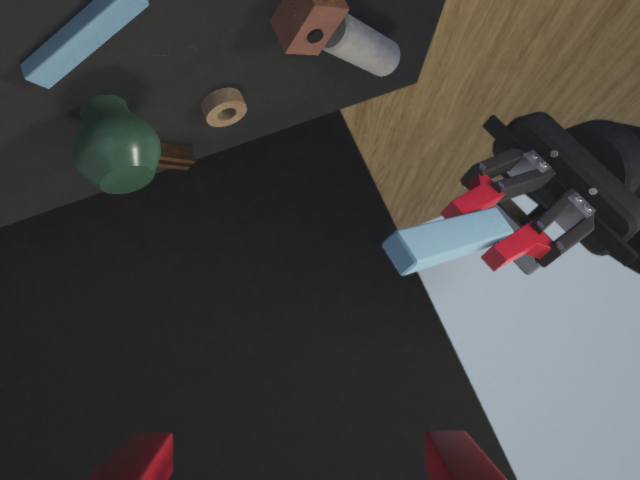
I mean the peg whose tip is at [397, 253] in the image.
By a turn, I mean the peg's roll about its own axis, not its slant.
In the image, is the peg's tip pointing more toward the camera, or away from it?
Toward
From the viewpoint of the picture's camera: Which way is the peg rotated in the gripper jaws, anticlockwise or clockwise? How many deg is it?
Clockwise, 5°
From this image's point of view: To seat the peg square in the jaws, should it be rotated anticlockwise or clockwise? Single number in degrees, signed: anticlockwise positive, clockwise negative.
5
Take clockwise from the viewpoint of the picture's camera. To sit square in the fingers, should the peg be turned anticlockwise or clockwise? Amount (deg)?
Anticlockwise, 5°
